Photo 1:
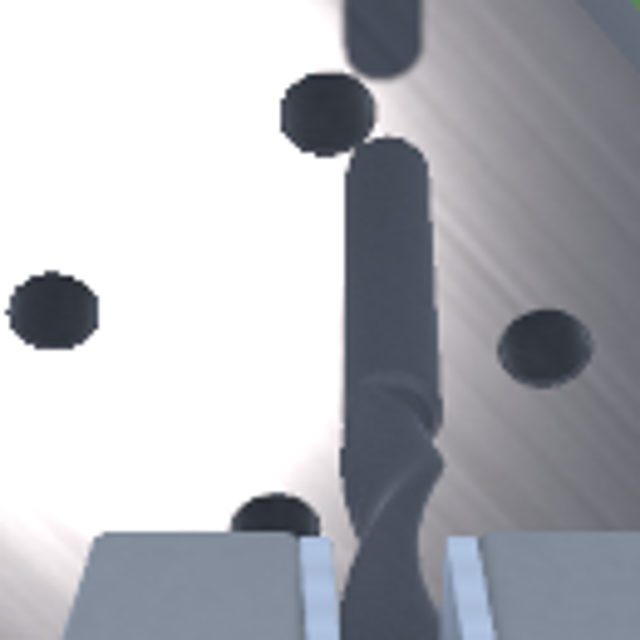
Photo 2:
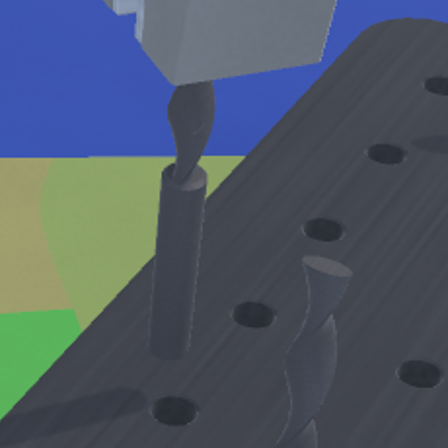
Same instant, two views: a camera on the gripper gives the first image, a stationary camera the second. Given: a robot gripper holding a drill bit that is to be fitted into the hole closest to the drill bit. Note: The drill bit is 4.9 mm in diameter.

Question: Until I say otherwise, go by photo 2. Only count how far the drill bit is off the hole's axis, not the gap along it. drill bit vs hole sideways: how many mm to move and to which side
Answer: 1.5 mm, right
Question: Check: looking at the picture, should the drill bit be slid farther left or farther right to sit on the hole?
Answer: Farther right
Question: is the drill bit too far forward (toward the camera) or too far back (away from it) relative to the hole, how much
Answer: too far back, 2.8 mm
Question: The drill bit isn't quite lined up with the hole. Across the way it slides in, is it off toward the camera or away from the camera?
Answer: away
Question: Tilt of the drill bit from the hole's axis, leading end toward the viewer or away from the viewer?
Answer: Away
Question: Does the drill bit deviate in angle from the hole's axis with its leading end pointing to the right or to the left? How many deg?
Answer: 0 degrees
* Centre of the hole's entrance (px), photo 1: (327, 114)
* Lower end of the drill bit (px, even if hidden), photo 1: (387, 169)
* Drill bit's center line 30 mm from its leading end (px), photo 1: (393, 485)
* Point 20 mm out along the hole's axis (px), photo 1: (350, 303)
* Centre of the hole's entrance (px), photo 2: (174, 409)
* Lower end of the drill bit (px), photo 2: (168, 348)
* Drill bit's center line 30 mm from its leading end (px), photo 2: (188, 132)
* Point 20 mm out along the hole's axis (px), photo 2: (190, 267)
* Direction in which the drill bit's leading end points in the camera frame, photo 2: [-0.03, 0.61, 0.79]
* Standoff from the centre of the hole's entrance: 6.6 mm
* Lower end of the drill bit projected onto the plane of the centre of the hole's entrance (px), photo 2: (163, 393)
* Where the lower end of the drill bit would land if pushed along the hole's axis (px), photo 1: (377, 113)
